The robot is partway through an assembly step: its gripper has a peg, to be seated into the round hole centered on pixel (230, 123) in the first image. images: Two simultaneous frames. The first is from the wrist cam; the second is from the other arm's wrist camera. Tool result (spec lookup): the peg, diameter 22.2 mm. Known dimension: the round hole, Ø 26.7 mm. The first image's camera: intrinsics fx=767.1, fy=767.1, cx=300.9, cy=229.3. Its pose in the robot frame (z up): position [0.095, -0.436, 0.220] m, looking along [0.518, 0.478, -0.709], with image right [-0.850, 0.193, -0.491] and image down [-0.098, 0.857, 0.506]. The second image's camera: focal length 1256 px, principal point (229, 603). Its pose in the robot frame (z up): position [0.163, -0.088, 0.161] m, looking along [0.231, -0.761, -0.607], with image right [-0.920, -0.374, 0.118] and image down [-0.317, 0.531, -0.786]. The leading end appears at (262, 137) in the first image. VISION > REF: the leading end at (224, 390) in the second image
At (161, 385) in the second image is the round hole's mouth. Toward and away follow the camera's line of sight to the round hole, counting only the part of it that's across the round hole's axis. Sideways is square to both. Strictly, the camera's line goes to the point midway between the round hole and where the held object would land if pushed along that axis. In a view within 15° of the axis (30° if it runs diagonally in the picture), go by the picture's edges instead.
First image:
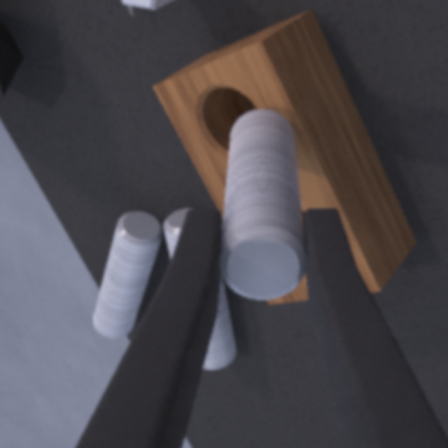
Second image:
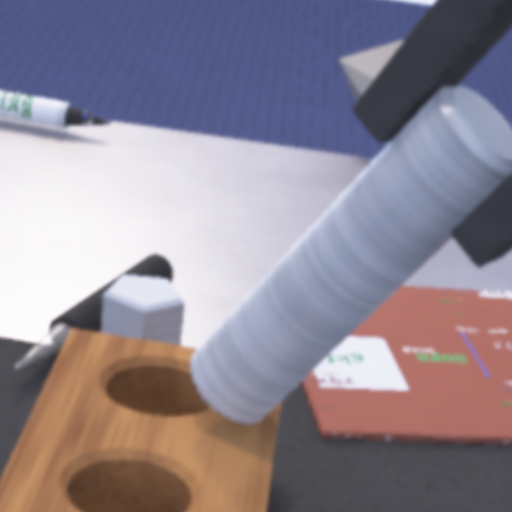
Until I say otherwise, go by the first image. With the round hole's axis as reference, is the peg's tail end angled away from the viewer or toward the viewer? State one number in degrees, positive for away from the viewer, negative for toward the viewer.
-28.6
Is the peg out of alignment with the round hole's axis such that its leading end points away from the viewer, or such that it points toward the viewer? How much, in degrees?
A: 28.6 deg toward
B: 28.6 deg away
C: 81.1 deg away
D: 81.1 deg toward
B
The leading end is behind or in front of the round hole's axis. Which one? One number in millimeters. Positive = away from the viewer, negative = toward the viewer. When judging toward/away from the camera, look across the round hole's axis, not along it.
-13.3
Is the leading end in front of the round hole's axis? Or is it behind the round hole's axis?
In front
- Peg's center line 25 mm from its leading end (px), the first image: (262, 167)
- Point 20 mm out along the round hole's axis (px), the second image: (168, 308)
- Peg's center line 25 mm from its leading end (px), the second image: (290, 323)
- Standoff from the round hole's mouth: 5.0 mm
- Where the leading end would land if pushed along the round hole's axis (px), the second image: (221, 408)
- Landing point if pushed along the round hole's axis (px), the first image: (270, 131)
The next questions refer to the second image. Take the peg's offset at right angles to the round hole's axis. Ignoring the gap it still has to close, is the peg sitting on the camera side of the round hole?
Yes
